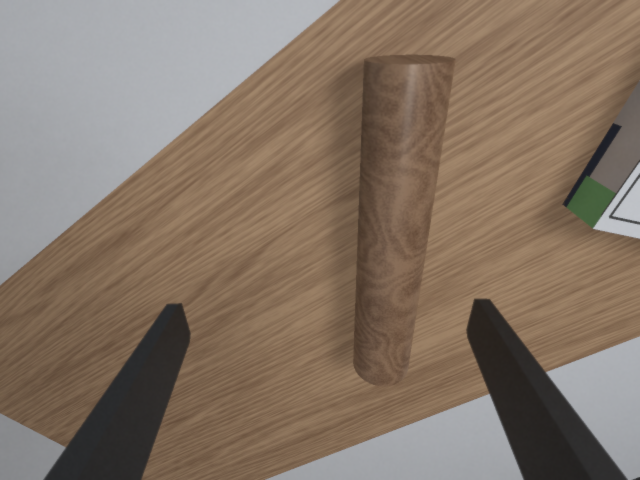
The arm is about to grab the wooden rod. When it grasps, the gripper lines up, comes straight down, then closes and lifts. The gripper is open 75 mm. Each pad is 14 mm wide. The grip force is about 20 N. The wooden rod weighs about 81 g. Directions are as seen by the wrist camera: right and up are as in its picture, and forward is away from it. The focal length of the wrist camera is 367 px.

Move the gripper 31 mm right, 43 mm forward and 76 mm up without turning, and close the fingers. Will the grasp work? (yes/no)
yes

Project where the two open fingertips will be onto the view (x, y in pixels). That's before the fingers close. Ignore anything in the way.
[307, 96] and [504, 91]

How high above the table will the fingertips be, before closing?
15 mm

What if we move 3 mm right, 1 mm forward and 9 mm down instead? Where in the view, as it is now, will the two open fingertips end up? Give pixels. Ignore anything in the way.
[198, 351] and [479, 347]

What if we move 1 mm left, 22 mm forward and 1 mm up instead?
[206, 300] and [438, 296]

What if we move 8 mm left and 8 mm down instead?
[155, 350] and [438, 346]

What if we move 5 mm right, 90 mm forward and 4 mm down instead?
[259, 288] and [406, 286]

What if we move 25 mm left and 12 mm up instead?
[93, 273] and [375, 268]

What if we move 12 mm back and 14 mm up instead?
[167, 271] and [491, 265]

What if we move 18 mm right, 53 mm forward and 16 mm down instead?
[277, 329] and [460, 326]
